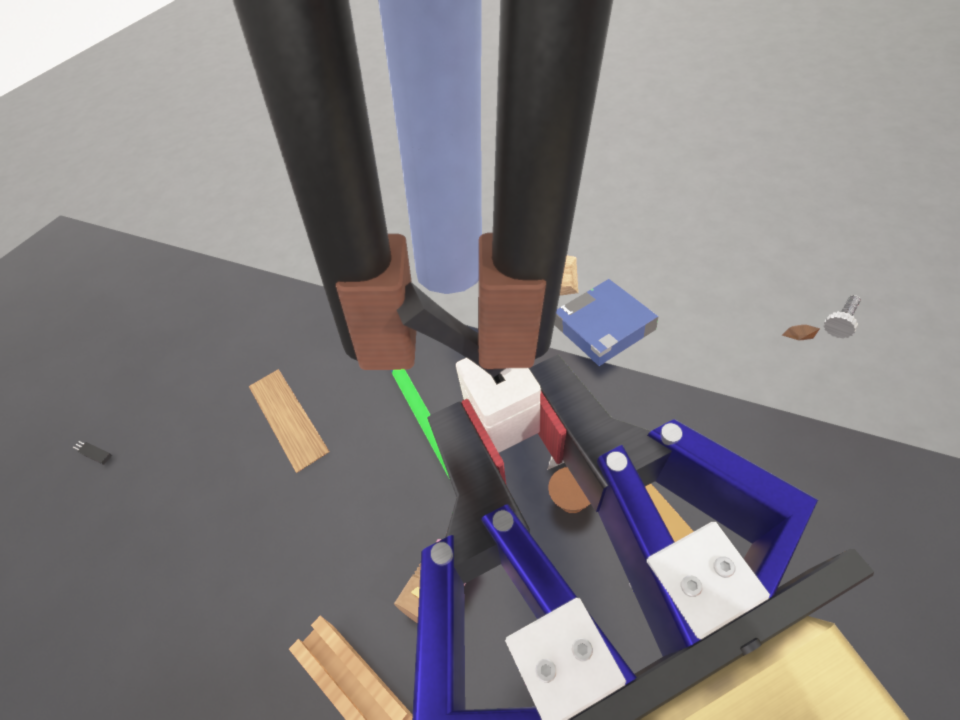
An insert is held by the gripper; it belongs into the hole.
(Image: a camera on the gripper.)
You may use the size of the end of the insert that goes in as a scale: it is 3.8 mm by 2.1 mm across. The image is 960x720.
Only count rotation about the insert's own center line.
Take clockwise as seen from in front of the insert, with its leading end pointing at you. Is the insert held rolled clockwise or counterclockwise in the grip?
Clockwise
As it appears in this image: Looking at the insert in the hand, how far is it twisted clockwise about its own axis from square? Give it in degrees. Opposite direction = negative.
-26
